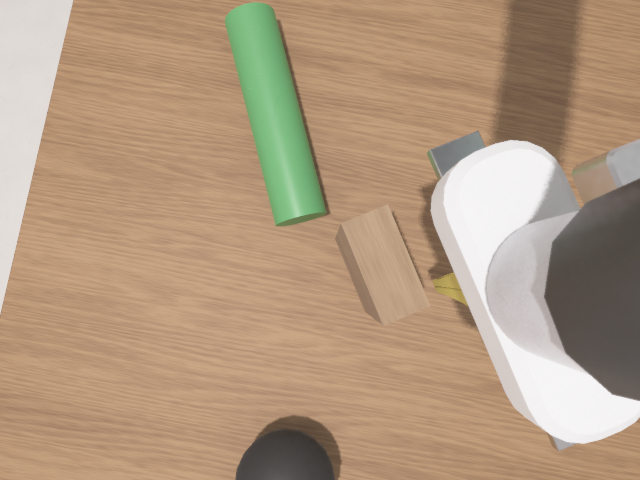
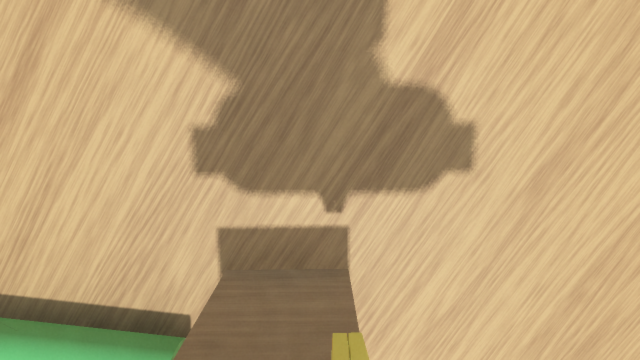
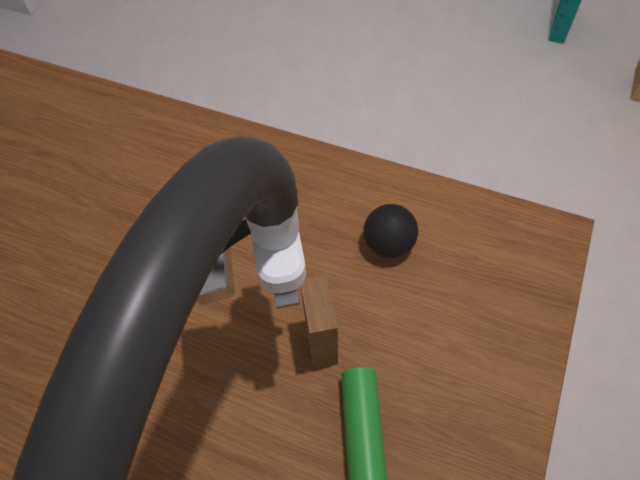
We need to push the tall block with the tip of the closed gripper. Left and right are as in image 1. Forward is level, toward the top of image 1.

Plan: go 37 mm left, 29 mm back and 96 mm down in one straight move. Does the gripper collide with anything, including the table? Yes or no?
Yes
